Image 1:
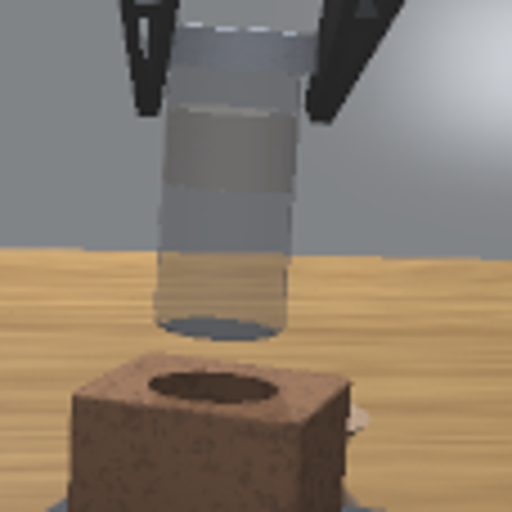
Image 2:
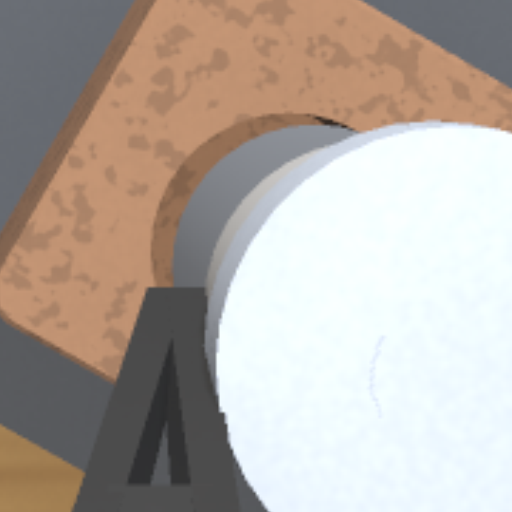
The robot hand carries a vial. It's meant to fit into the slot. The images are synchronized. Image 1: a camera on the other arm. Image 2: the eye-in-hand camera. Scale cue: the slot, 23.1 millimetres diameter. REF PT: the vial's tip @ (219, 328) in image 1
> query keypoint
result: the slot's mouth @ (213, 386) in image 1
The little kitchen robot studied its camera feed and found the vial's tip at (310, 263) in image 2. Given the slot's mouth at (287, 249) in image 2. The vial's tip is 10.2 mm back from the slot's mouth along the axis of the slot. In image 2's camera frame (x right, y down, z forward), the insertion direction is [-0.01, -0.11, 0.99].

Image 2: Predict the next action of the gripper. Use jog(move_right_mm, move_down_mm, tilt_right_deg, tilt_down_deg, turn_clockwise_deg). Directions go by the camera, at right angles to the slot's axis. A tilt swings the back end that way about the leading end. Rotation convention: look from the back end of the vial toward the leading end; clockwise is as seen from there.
jog(-0.4, 0.0, 0, 0, 0)
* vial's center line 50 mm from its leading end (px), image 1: (237, 31)
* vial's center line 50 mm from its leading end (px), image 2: (450, 361)
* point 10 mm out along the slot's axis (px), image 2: (304, 262)
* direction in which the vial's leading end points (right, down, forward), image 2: [-0.02, -0.11, 0.99]
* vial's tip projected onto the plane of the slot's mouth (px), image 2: (291, 249)
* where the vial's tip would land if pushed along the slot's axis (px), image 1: (215, 386)
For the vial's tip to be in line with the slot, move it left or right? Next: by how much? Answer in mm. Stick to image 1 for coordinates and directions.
left, 0.4 mm
